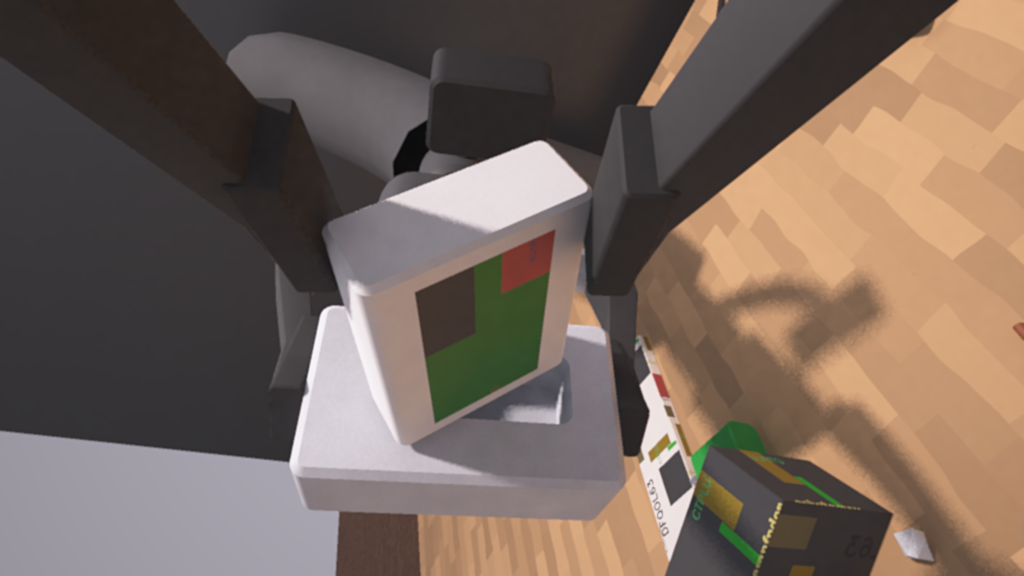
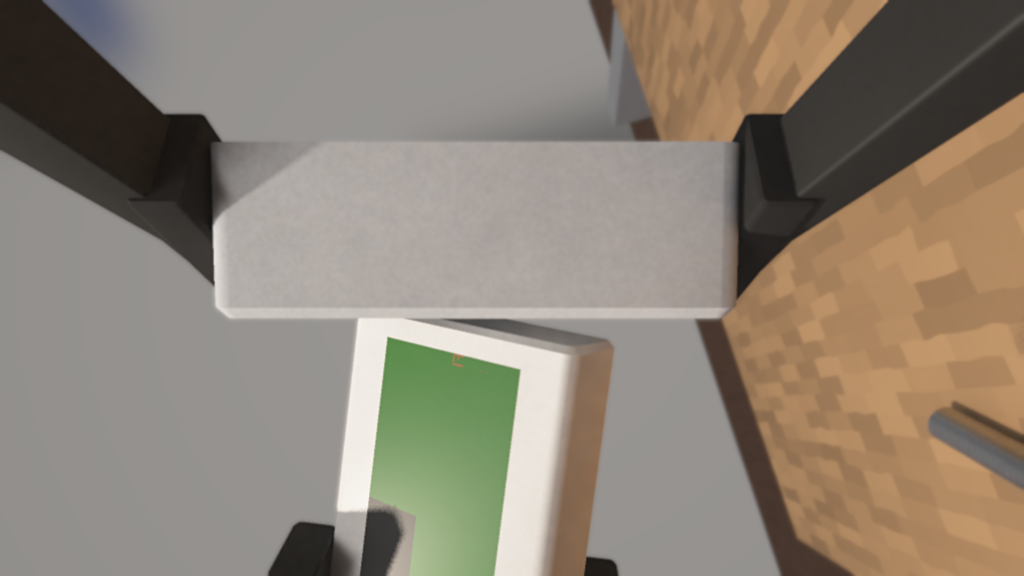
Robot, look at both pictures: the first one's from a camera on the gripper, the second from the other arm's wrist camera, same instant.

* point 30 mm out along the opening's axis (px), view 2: [498, 465]
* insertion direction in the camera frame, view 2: [0.00, -1.00, -0.06]
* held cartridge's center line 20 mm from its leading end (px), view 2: [469, 427]
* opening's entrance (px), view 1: [479, 383]
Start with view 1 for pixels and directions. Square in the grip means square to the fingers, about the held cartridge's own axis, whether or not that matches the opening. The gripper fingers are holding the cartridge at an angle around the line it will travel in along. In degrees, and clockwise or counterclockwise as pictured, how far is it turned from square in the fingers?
31 degrees, counterclockwise
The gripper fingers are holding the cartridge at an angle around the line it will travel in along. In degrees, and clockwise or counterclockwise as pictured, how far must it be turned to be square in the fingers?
31 degrees, clockwise
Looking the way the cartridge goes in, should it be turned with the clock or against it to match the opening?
With it
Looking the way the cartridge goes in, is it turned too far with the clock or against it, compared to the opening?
Against it
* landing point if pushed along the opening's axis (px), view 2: [482, 304]
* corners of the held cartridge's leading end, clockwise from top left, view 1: [375, 392], [526, 317], [559, 361], [403, 445]
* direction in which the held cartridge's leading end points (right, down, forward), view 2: [0.12, -0.99, -0.06]
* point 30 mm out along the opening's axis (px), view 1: [495, 319]
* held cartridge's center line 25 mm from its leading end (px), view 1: [467, 321]
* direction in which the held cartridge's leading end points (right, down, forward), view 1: [-0.03, 0.61, 0.79]
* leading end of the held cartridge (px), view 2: [482, 320]
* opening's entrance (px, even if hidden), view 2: [498, 304]
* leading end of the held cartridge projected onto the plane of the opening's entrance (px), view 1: [468, 381]
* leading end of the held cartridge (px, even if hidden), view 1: [469, 376]
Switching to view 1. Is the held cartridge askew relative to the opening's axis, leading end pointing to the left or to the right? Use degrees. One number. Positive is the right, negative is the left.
7
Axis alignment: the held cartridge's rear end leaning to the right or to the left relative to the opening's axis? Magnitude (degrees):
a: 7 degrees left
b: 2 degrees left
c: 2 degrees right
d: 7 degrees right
a
